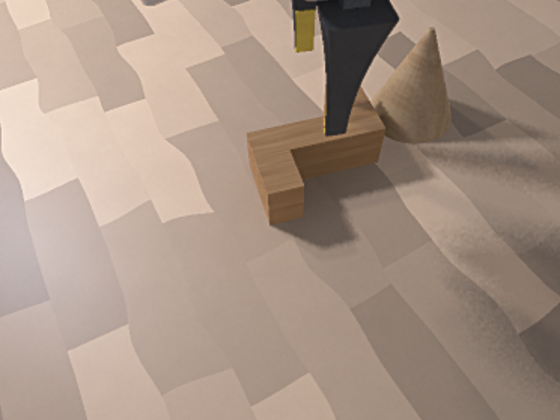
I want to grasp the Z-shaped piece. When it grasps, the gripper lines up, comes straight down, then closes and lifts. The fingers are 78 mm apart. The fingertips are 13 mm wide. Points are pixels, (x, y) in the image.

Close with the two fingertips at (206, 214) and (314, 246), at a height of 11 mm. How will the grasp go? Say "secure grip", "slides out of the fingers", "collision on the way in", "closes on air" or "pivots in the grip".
closes on air
